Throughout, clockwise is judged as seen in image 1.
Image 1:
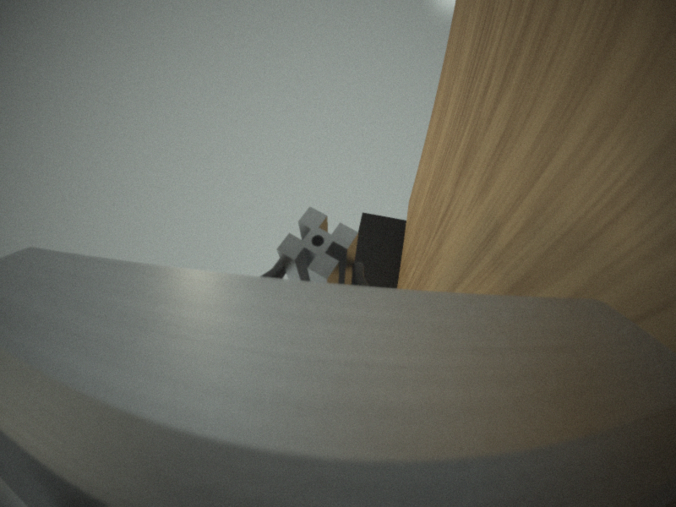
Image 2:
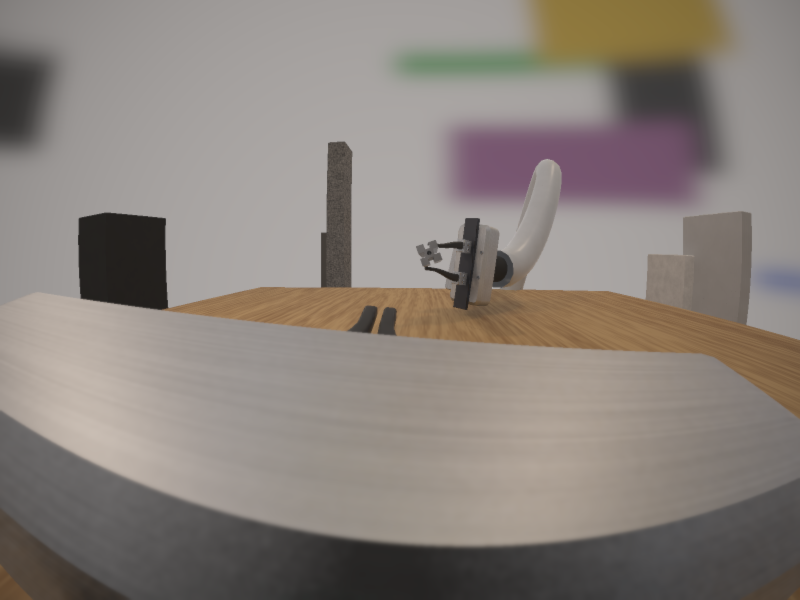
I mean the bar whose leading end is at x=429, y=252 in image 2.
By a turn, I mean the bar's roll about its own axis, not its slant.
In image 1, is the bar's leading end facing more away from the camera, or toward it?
away
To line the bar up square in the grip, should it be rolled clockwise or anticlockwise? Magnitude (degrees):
anticlockwise, 27°
